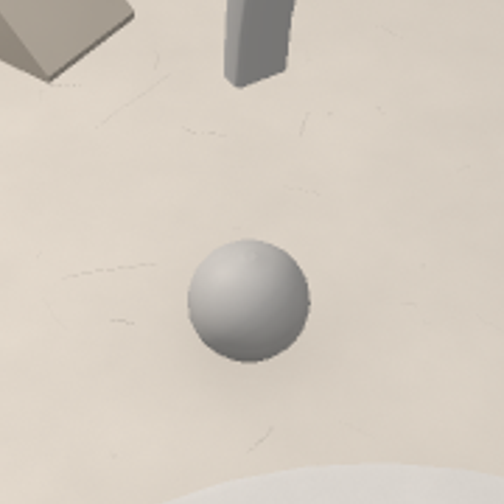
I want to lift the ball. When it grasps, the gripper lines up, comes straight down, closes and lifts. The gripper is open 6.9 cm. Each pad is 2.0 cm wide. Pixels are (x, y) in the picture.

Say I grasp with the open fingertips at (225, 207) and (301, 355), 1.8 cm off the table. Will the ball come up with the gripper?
Yes.
